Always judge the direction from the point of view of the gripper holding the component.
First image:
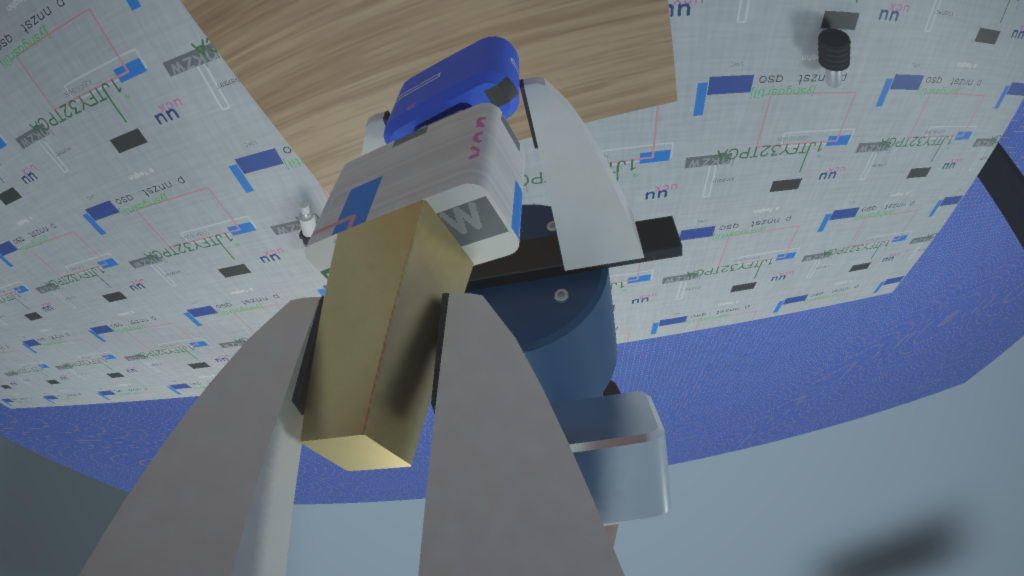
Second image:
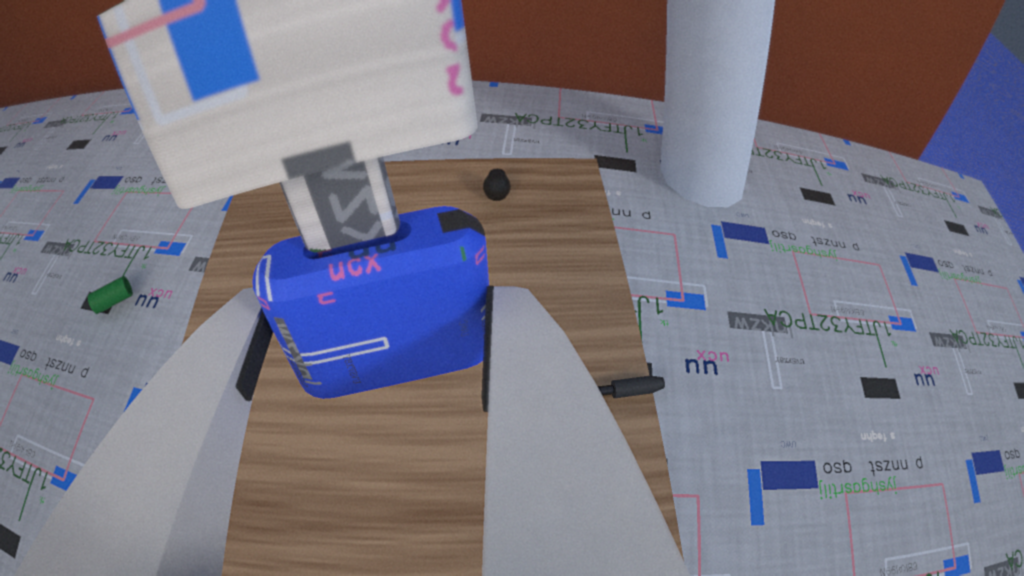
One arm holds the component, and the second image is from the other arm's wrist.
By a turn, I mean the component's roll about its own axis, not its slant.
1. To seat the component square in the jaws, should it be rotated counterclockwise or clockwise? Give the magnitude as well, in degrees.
24 degrees clockwise

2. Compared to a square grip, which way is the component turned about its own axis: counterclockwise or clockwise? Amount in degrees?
24 degrees counterclockwise
